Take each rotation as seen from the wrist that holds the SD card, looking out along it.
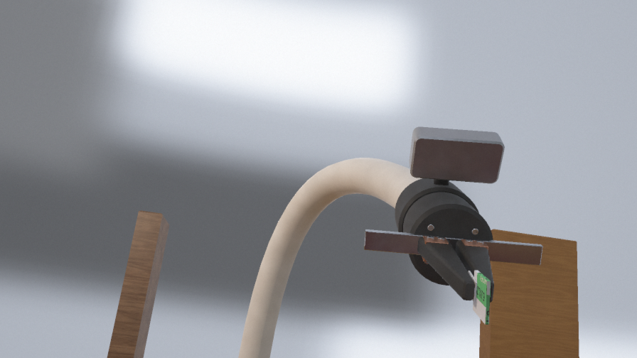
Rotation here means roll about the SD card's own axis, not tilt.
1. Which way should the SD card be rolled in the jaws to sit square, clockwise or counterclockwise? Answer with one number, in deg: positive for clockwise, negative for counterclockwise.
-3

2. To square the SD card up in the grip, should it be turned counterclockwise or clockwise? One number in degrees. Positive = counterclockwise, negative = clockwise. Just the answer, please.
+3
